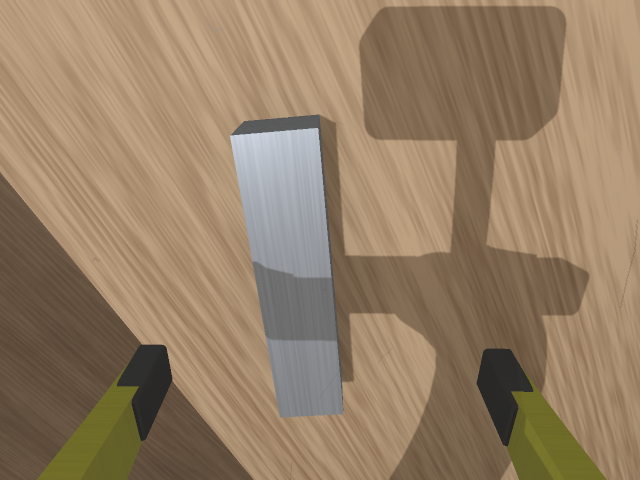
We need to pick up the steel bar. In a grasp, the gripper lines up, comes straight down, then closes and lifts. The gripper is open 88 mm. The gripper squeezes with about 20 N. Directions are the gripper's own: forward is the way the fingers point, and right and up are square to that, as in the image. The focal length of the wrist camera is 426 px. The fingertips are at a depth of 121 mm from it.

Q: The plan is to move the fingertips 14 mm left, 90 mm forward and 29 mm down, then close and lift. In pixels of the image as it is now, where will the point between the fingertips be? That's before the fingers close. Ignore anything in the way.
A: [297, 286]

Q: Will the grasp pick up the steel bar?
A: Yes.

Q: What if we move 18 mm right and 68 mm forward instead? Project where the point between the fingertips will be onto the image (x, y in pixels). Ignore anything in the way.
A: [366, 254]

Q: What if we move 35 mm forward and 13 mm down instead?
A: [324, 325]

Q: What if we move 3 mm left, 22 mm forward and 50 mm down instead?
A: [316, 426]

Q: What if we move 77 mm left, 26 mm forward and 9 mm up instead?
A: [93, 285]
